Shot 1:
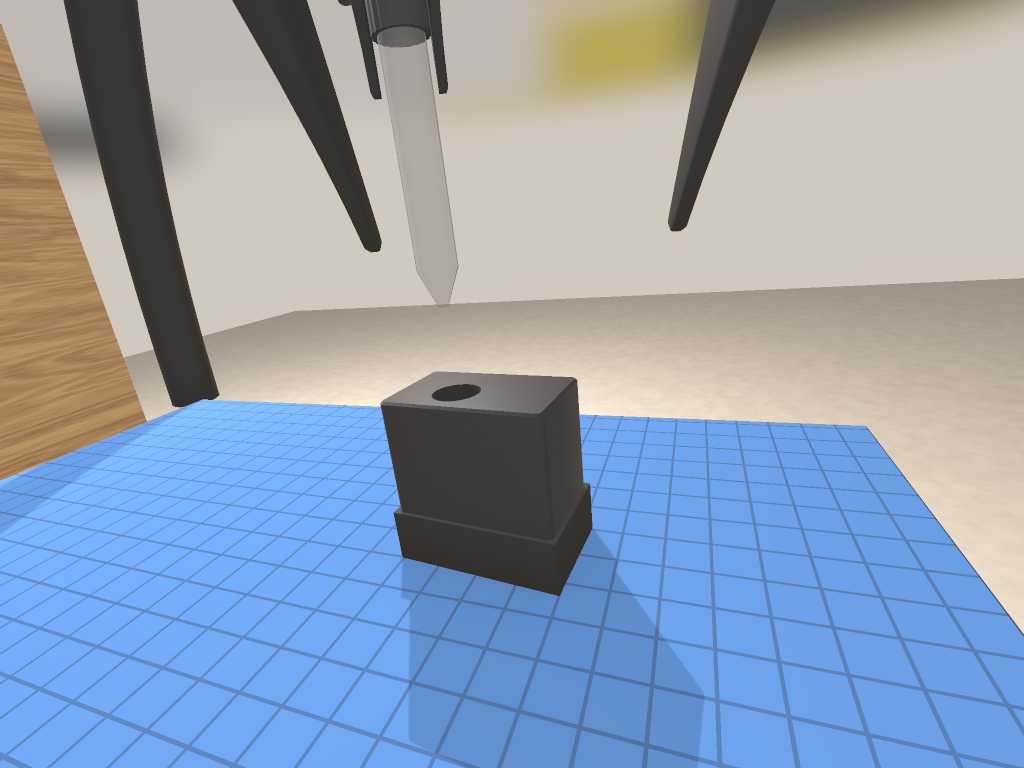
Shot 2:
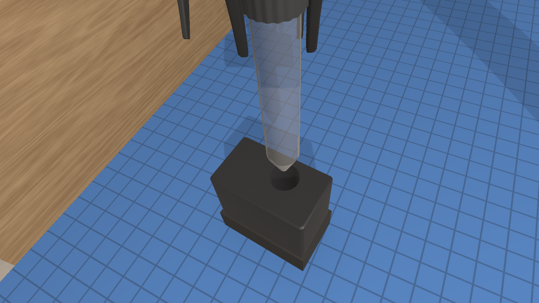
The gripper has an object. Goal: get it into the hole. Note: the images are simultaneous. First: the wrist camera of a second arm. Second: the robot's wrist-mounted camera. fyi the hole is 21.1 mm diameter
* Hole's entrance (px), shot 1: x=456, y=392
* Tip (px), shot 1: x=443, y=306
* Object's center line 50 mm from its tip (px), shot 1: x=424, y=182
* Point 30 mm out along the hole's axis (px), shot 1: x=446, y=322
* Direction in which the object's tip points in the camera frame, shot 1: [0.11, 0.95, 0.31]
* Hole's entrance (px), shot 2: x=284, y=177
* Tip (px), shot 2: x=283, y=168
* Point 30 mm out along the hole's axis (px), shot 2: x=282, y=151
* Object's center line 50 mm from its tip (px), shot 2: x=280, y=108
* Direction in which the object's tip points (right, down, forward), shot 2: [0.07, 0.58, 0.81]
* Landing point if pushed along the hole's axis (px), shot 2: x=285, y=196
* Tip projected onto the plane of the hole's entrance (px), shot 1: x=454, y=382
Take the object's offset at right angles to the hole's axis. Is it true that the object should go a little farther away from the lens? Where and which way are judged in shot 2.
Yes
